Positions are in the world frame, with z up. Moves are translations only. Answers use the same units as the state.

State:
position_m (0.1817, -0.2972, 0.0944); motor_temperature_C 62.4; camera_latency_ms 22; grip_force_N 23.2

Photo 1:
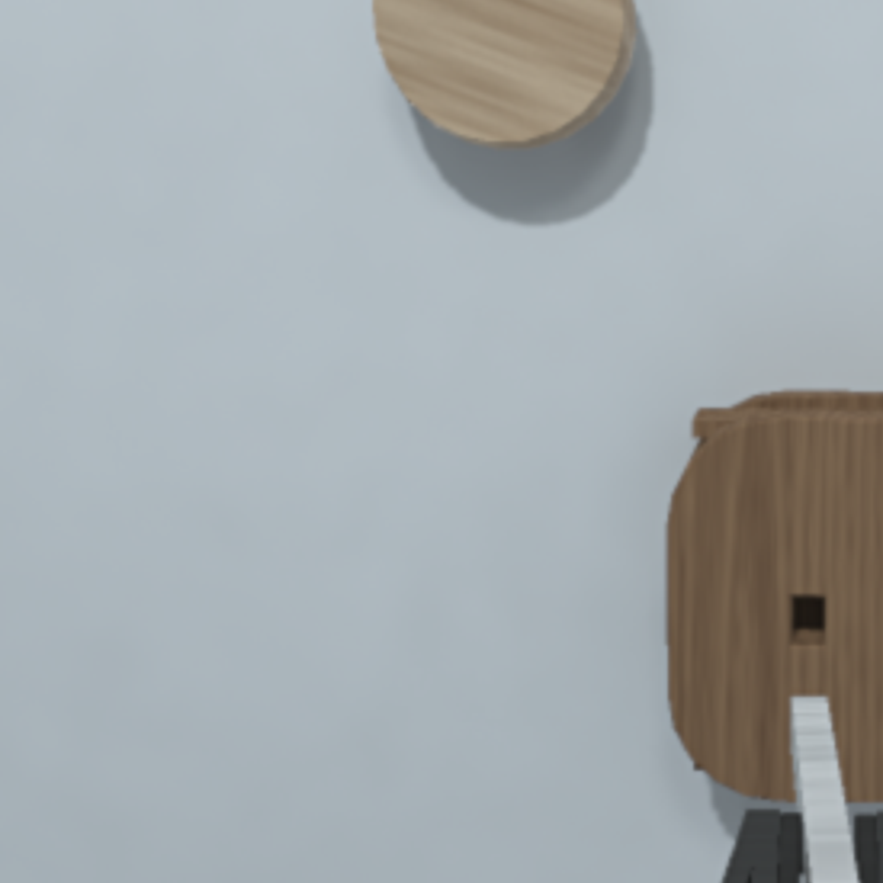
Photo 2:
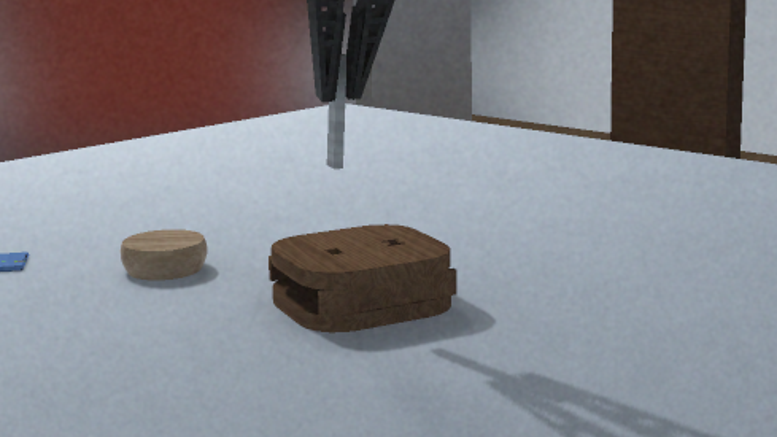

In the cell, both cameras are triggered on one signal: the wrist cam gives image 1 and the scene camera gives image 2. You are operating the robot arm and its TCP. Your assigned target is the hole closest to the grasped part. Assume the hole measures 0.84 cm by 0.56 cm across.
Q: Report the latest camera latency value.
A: 22 ms
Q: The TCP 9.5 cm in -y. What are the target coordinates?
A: (0.1817, -0.3922, 0.0944)
